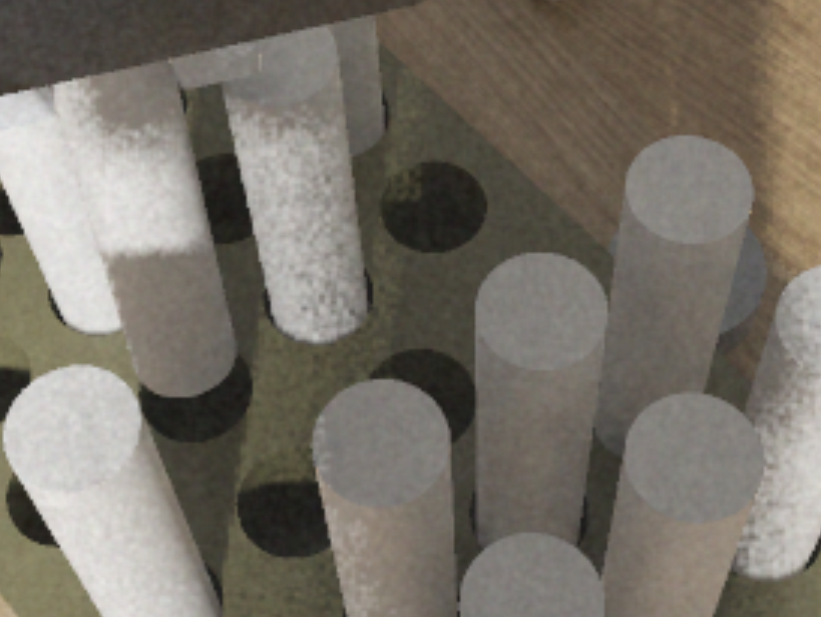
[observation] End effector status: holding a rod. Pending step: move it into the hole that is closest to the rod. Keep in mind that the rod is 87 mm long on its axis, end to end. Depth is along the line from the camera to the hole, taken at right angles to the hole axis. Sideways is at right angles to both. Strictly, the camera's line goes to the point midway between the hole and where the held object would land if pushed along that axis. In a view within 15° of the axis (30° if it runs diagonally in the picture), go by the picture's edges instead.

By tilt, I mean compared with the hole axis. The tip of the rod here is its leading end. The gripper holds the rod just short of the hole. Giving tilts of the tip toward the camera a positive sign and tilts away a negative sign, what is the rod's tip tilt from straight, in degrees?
+9.2°

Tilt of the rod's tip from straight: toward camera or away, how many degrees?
Toward, 9.2°

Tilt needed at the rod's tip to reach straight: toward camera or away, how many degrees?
Away, 9.2°

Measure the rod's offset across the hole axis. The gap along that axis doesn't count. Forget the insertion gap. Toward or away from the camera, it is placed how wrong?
Too far away from the camera
